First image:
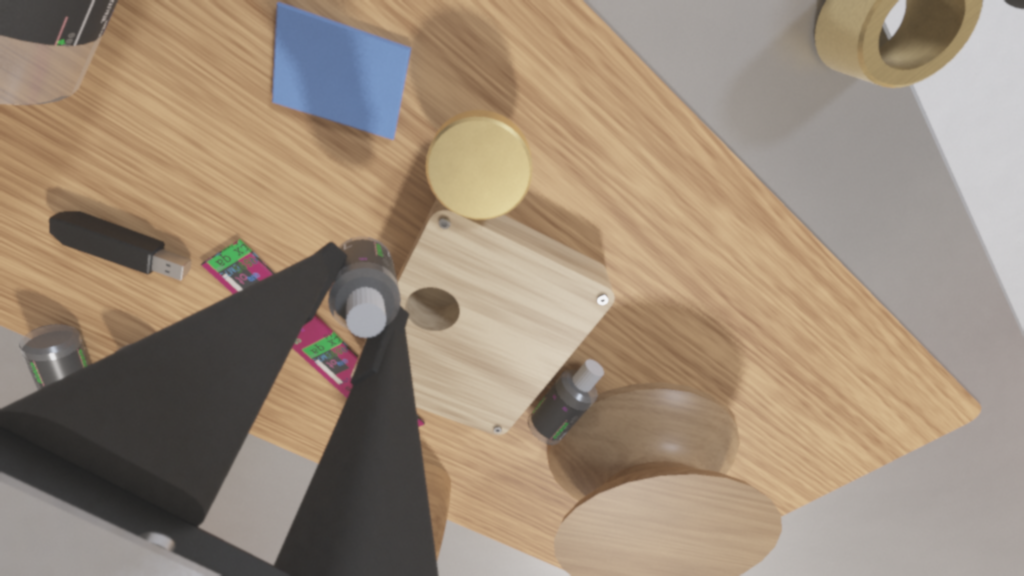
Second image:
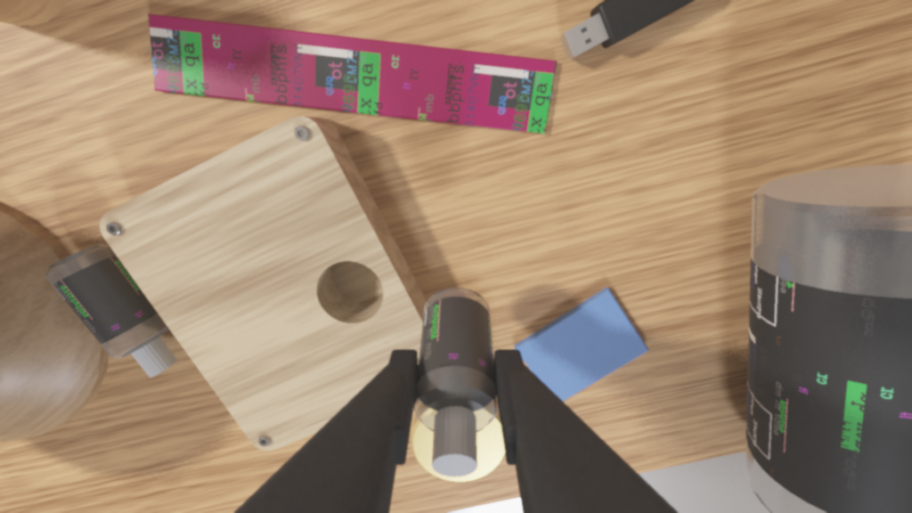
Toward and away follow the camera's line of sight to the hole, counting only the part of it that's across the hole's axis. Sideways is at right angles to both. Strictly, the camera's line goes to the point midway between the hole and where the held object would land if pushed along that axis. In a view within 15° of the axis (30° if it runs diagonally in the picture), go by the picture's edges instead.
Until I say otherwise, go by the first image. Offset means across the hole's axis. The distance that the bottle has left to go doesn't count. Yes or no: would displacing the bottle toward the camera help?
No
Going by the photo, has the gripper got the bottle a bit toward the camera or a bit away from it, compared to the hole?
A bit toward the camera, 19.8 mm.
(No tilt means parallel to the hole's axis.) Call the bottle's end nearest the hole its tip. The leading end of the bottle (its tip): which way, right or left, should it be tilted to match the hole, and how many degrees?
Right, 11°
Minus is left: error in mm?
-31.3 mm
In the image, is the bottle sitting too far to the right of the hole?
No
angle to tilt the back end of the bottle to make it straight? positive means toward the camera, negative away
-17°
